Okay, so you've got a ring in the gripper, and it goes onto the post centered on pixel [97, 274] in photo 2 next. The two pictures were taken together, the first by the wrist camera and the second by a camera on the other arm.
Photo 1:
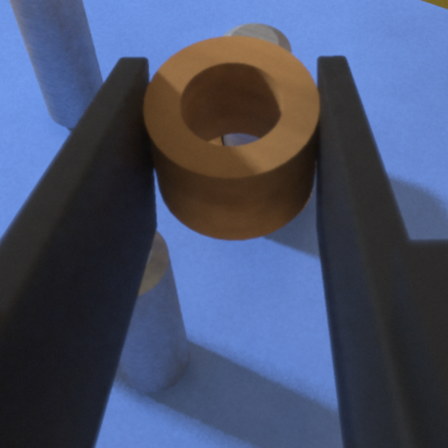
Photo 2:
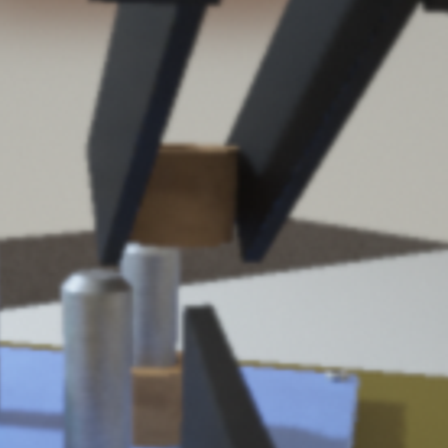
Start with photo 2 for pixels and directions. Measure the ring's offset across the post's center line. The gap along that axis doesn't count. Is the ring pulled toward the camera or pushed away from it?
pushed
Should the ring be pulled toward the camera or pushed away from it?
pulled
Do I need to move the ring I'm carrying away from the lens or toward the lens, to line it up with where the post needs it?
I need to move it toward the lens.
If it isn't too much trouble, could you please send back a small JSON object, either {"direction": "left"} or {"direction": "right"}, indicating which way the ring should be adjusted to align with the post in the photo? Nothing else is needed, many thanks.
{"direction": "left"}
